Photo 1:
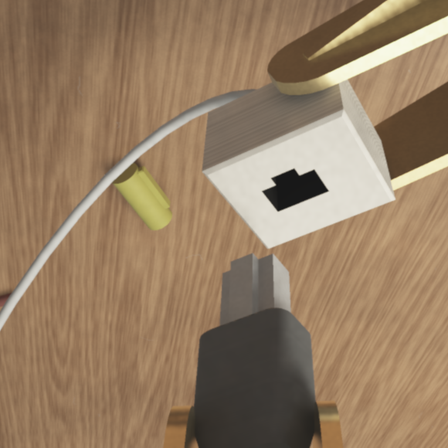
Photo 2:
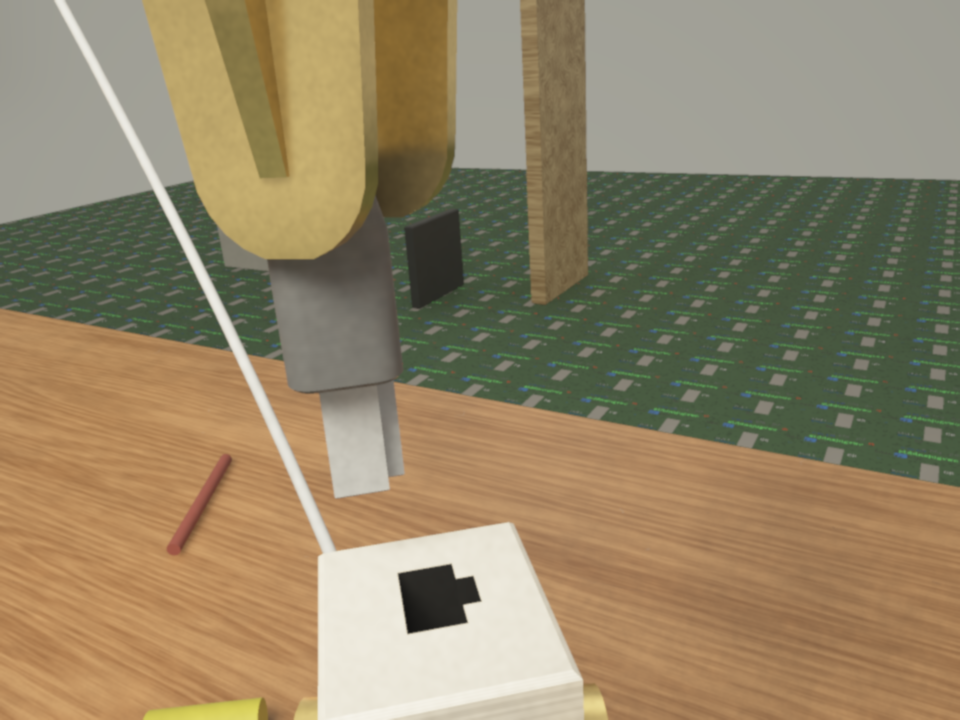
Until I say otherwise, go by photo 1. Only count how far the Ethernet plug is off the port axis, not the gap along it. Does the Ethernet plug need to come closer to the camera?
Yes.
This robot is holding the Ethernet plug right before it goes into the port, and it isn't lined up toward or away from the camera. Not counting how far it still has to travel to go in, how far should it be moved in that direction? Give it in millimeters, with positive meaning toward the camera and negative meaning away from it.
+12 mm
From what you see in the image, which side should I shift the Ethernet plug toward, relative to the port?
The right
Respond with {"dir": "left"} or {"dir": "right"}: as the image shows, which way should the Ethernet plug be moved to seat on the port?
{"dir": "right"}
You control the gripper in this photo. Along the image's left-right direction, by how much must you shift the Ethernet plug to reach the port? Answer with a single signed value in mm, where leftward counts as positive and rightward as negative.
-9 mm
